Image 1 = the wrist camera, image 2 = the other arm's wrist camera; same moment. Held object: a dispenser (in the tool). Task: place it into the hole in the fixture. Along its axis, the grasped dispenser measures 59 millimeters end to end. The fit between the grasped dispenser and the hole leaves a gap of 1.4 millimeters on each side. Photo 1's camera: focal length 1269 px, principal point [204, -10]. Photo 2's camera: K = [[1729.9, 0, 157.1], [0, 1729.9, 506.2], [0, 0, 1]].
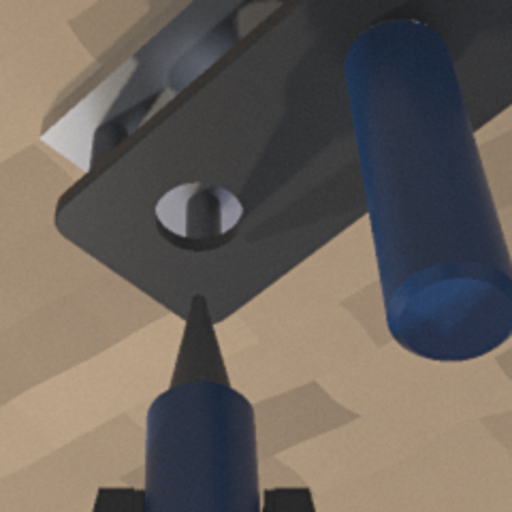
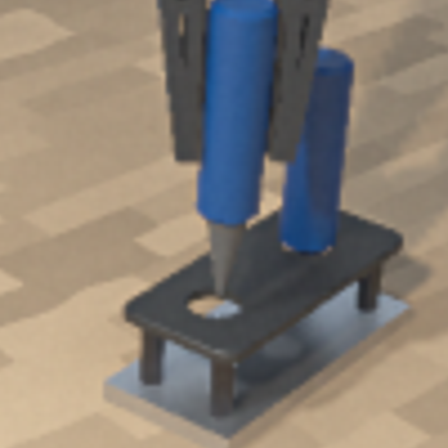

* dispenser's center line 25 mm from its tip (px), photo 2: [230, 176]
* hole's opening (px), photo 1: [198, 217]
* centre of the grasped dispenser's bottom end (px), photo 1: [198, 299]
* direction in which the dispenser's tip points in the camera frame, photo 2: [-0.05, 0.79, 0.61]
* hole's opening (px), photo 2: [214, 302]
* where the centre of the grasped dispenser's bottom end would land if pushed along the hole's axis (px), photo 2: [218, 322]
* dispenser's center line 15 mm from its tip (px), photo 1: [200, 395]
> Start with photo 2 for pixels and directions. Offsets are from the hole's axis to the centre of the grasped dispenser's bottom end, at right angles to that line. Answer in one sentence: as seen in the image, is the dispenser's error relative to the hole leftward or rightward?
Its error is rightward.
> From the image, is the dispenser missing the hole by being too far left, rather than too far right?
No
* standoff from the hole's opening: 6.5 mm
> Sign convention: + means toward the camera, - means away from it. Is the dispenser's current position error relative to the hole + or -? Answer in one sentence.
The error is +.
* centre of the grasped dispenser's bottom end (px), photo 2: [220, 293]
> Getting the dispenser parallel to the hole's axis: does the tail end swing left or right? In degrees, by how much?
0.9° left
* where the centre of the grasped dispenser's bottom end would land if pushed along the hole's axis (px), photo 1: [198, 262]
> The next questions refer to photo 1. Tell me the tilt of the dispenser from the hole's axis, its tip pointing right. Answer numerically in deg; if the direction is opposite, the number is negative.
-0.9
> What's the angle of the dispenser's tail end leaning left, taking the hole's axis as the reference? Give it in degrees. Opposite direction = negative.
-0.9
